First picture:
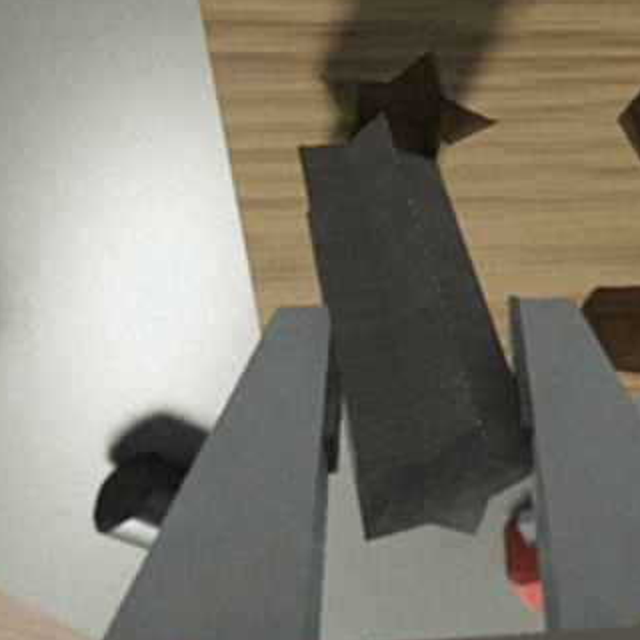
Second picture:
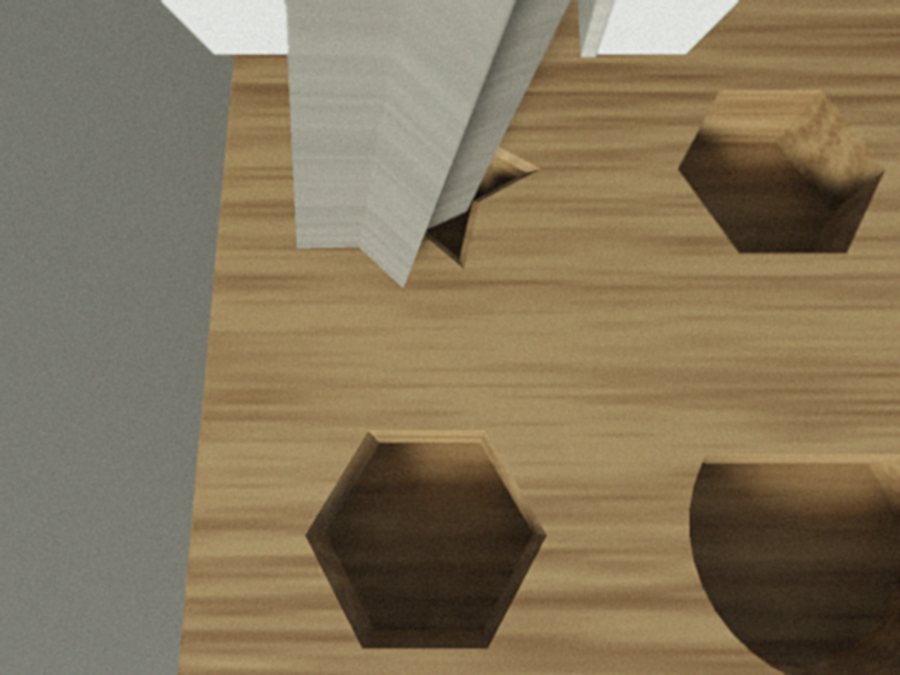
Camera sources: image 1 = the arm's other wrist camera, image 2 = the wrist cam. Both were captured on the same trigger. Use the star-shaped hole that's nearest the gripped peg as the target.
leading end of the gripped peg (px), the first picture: (363,172)
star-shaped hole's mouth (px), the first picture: (404,122)
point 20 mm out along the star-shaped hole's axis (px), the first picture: (404,209)
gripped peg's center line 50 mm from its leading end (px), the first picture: (431,434)
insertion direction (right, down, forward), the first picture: [-0.09, -0.64, 0.76]
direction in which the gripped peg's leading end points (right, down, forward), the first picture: [-0.28, -0.62, 0.74]
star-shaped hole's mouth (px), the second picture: (429,168)
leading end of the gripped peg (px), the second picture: (376,203)
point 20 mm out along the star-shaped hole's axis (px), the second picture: (423,76)
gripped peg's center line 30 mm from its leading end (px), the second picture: (408,46)
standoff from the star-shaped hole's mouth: 3.6 mm
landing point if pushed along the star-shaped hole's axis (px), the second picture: (379,215)
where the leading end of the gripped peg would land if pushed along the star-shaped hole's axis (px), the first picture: (364,157)
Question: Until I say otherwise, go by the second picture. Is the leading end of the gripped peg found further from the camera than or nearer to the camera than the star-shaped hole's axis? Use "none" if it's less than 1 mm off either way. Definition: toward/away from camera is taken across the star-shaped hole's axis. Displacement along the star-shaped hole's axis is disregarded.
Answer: nearer
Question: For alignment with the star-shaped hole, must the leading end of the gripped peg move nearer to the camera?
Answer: no
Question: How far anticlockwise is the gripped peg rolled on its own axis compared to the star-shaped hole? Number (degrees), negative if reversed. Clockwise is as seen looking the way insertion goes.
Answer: 0
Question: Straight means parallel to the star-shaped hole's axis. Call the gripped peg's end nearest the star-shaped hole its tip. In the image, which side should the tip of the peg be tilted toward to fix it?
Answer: Right
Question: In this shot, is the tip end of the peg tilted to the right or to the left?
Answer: It's tilted to the left.
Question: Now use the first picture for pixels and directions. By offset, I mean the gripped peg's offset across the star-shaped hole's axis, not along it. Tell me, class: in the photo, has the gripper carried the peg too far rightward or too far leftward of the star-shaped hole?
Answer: It has carried it too far leftward.
